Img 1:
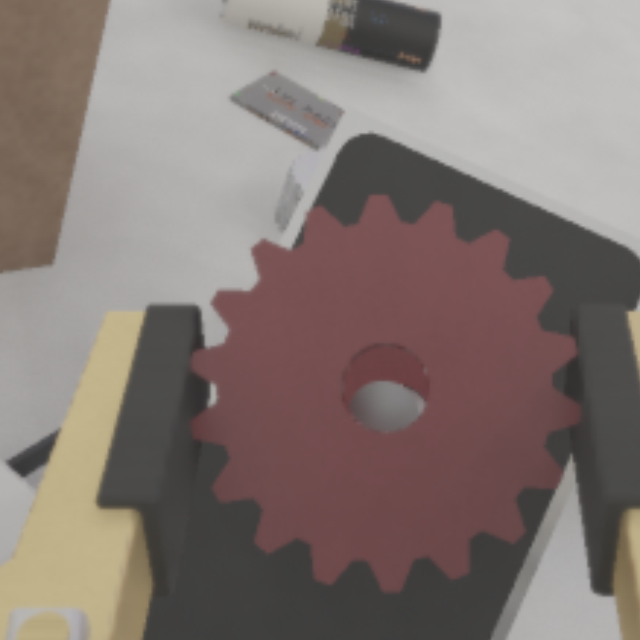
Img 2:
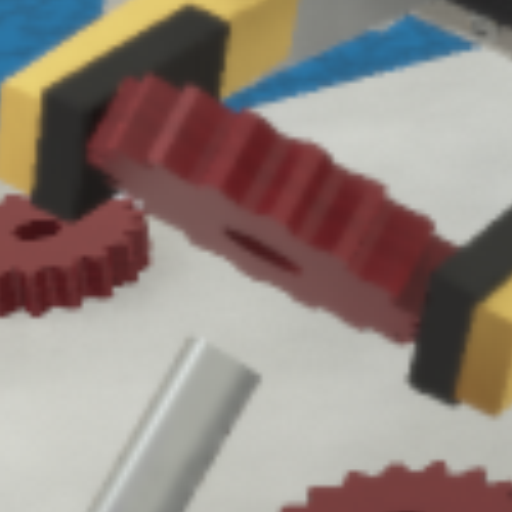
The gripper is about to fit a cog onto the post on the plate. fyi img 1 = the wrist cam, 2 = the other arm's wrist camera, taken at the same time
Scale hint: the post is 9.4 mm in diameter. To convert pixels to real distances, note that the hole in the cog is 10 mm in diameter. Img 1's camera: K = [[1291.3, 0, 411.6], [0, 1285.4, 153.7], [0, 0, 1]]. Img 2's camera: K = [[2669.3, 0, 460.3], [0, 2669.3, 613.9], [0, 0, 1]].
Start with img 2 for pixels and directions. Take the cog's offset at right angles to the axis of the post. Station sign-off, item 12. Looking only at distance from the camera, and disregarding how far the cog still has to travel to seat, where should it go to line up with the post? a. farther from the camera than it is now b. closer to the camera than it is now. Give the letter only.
a

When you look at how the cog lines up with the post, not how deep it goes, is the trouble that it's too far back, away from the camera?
No

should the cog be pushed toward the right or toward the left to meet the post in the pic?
toward the right

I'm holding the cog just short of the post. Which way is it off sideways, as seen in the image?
Left.

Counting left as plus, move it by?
-2.3 mm

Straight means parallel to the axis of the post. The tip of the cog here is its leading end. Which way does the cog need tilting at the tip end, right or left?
Left
